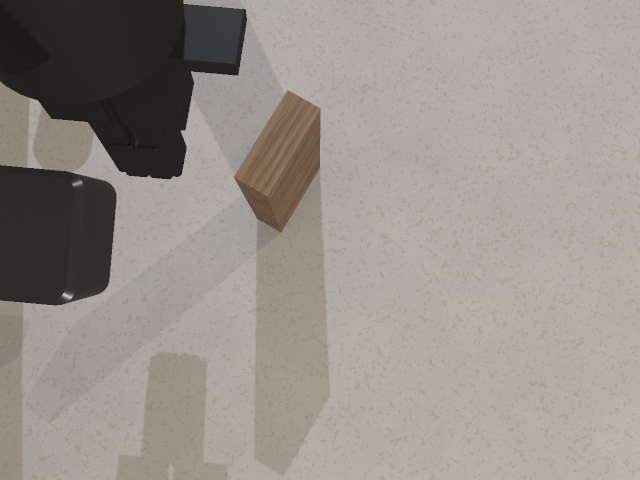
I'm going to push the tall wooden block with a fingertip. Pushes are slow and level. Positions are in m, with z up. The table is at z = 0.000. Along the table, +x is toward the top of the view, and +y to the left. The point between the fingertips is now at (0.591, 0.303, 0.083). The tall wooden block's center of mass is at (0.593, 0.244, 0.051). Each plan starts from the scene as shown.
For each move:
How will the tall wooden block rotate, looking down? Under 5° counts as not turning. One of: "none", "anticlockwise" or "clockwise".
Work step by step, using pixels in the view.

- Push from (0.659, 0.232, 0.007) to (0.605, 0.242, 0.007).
Center of mass: (283, 171)
Path: (310, 81) to (292, 170)
The line of the push goes through the center of mass.
That leaves almost no lever to turn it.
Answer: none

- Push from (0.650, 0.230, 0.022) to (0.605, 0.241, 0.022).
Center of mass: (283, 171)
Path: (312, 87) to (293, 164)
Looking along the push, its line passes 0.001 m left of the center of mass.
That leaves almost no lever to turn it.
Answer: none
